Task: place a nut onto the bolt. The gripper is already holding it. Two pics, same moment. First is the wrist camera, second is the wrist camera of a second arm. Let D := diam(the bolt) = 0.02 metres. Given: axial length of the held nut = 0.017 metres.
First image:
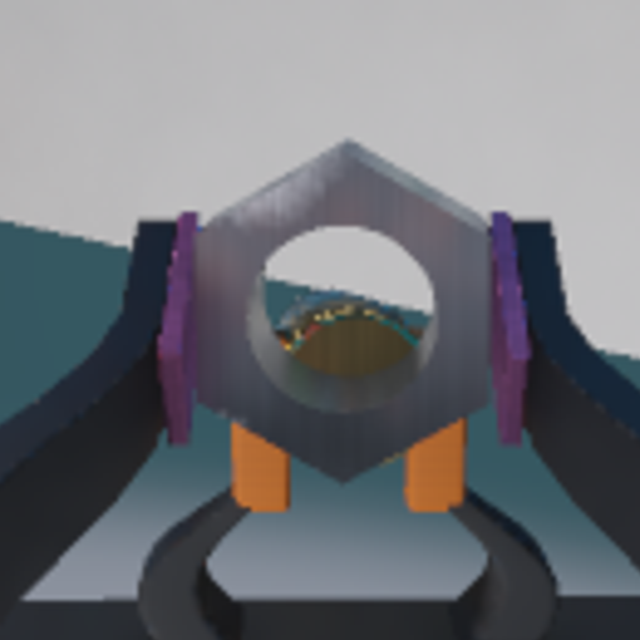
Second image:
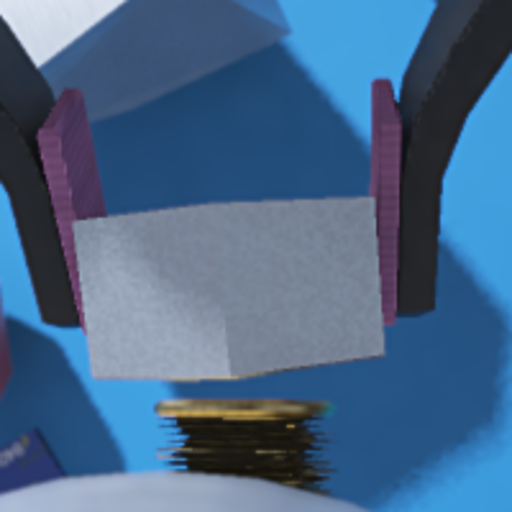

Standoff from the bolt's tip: 5 mm
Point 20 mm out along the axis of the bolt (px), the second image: (245, 211)
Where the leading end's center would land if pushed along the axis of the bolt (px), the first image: (347, 291)
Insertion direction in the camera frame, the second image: [0.00, 1.00, 0.01]
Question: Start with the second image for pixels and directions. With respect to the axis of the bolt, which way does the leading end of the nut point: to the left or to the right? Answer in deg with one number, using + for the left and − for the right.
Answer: -5
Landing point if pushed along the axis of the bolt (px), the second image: (245, 403)
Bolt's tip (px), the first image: (356, 391)
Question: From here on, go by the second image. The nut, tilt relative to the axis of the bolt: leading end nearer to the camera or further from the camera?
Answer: Further
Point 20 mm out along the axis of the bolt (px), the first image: (363, 404)
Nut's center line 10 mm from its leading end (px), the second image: (237, 275)
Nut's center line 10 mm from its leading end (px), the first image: (344, 308)
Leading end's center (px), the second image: (245, 359)
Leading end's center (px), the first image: (348, 292)
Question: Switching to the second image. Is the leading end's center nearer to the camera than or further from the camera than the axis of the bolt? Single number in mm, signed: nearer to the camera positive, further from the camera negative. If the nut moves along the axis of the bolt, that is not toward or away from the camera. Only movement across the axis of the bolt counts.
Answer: -12
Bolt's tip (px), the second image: (245, 401)
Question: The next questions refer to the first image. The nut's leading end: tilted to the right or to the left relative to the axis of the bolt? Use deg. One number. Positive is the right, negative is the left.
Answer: +5
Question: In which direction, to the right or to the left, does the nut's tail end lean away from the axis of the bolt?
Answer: Left
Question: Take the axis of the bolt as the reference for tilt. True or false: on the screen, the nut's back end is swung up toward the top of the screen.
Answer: False
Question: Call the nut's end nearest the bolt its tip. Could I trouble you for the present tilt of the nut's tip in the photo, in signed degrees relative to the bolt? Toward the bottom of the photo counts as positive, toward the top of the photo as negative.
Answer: -10°
